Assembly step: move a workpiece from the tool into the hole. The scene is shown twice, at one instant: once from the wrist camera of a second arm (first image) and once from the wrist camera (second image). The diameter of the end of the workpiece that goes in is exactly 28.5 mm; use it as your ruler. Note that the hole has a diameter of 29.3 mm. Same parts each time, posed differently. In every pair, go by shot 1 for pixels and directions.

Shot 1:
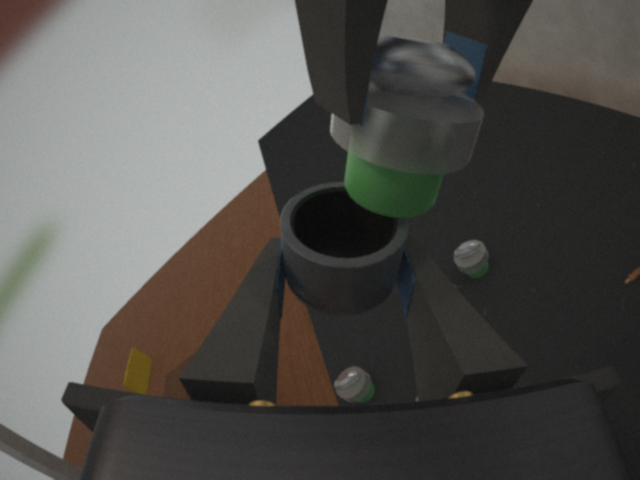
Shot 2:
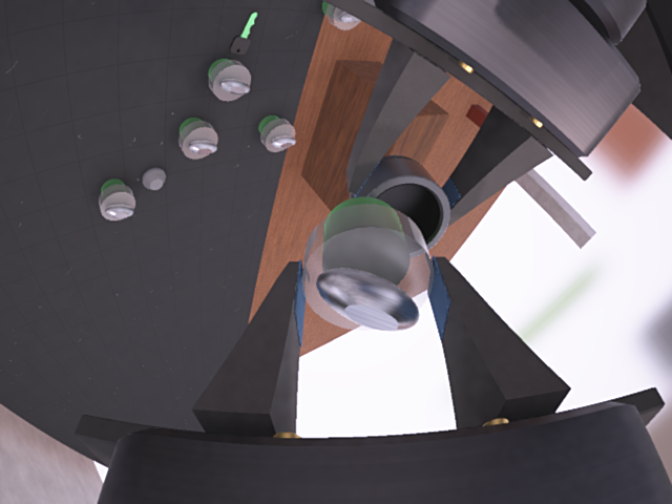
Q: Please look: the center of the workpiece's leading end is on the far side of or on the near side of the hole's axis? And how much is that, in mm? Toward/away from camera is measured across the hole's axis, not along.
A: 11.5 mm to the far side
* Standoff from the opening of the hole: 3.4 mm

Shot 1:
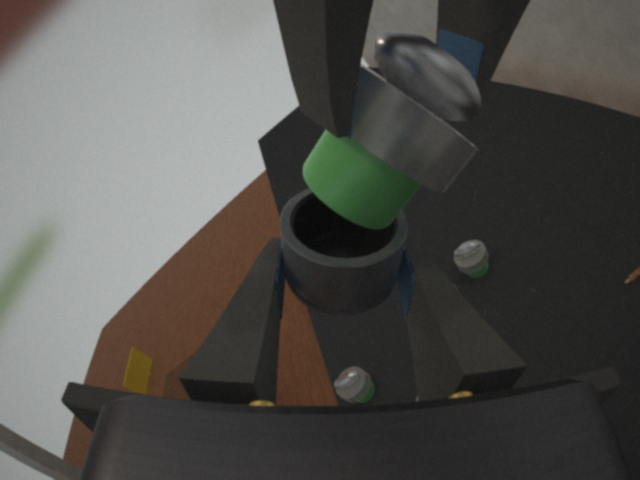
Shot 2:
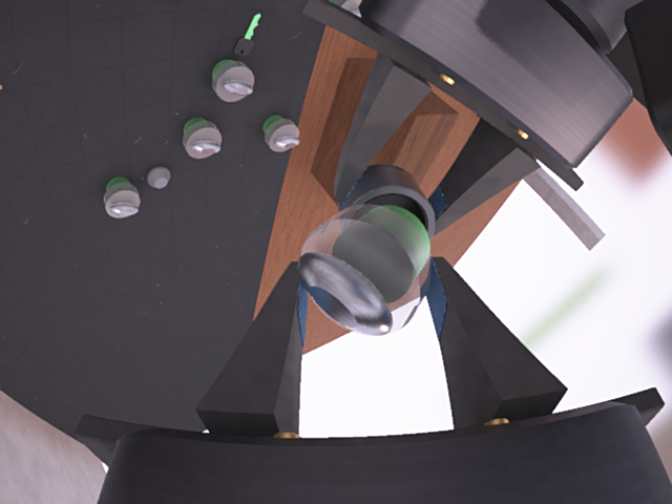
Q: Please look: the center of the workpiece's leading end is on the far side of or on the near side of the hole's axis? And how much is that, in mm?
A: 0.3 mm to the near side
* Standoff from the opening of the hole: 8.5 mm
